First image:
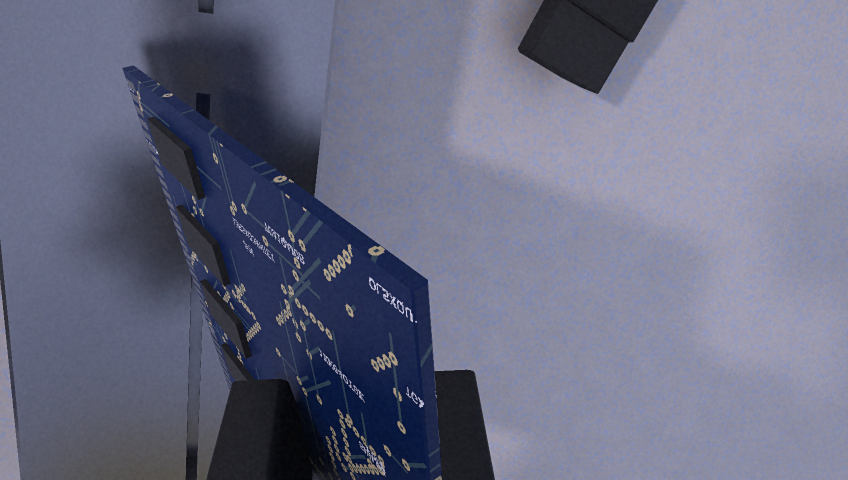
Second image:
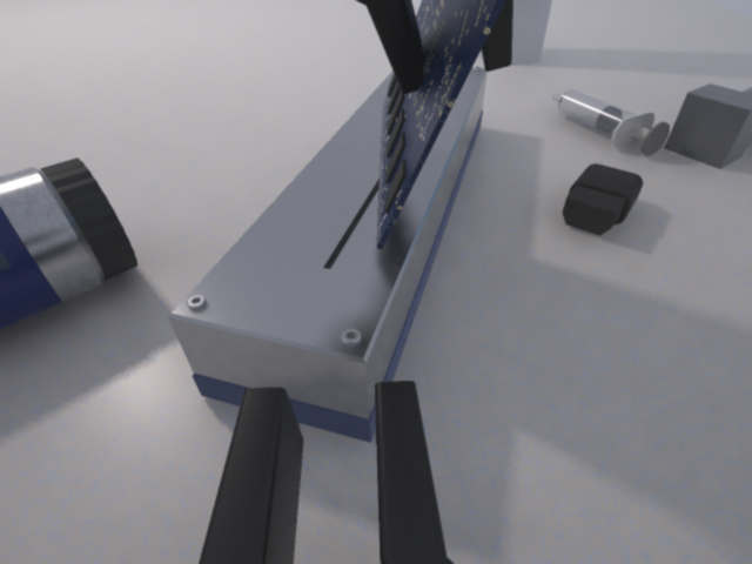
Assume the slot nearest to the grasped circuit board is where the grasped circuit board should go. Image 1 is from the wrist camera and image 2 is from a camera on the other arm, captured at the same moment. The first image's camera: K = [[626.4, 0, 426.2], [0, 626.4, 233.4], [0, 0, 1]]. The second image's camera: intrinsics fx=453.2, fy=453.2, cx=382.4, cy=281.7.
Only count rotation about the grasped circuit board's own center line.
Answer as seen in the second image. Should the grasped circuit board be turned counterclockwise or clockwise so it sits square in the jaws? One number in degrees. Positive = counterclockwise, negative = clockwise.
-2
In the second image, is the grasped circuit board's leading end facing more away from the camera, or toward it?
Away
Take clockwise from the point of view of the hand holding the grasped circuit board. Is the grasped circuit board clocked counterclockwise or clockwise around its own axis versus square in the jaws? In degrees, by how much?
2 deg counterclockwise
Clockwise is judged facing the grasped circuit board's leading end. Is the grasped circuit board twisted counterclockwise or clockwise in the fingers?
Clockwise
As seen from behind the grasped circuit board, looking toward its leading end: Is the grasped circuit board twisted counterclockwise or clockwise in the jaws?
Counterclockwise
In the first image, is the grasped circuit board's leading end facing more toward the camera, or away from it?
Away
